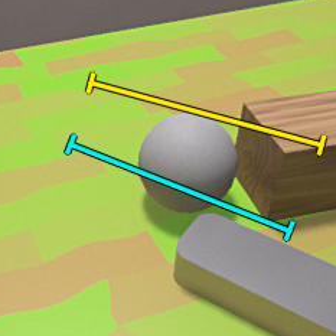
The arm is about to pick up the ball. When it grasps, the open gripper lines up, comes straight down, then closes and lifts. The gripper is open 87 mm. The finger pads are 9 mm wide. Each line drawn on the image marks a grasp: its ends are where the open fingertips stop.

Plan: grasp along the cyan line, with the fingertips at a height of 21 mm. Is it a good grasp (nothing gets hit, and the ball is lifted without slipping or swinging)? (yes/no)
no
